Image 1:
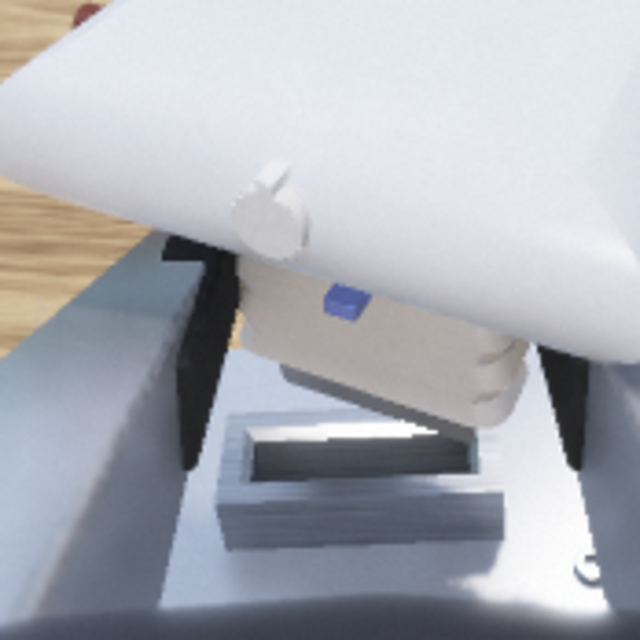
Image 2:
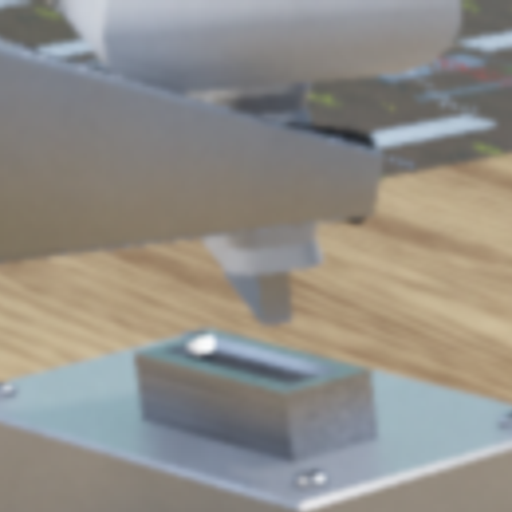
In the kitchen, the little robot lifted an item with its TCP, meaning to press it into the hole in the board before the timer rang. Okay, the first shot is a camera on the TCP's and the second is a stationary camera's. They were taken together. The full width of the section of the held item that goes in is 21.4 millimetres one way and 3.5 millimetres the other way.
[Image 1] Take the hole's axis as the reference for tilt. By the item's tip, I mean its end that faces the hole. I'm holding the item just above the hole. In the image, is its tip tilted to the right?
No

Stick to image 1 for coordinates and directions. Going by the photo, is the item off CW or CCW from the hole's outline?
It's off 24° CW.

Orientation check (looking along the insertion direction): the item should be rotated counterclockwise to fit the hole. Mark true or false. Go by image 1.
True

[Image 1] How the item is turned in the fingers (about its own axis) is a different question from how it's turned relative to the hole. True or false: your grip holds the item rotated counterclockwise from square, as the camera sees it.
False

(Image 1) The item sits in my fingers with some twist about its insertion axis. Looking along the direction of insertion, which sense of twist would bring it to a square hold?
Counterclockwise

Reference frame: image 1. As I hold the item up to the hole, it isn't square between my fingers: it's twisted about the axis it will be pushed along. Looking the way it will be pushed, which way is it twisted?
Clockwise

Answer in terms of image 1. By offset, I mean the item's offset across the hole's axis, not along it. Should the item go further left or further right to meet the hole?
left
